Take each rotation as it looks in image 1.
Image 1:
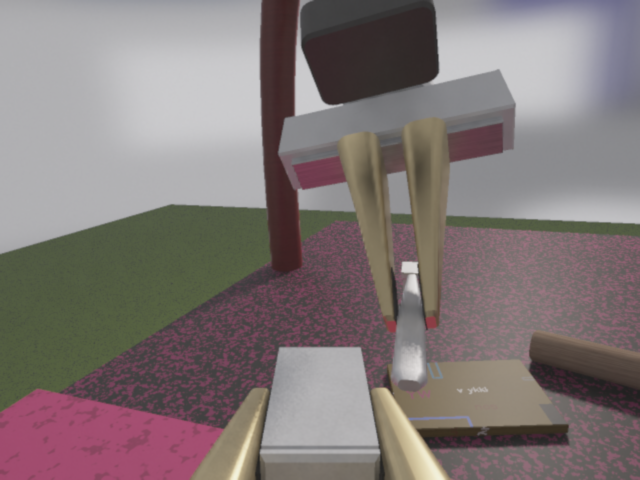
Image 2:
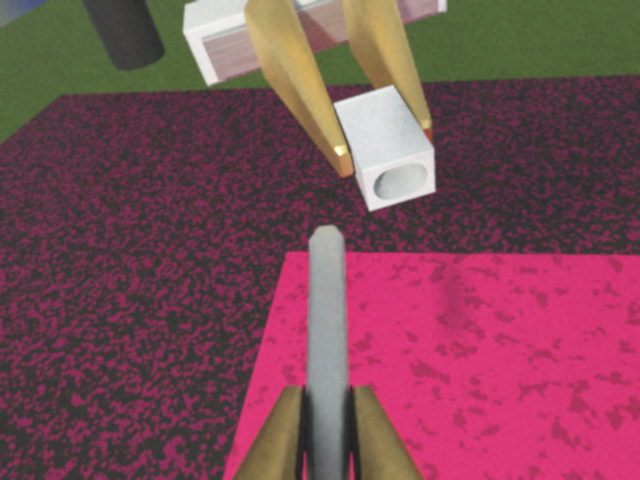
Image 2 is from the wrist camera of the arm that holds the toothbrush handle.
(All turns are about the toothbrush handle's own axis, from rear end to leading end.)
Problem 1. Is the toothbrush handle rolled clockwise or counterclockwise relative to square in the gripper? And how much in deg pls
clockwise, 11°
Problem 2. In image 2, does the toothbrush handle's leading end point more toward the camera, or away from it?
away
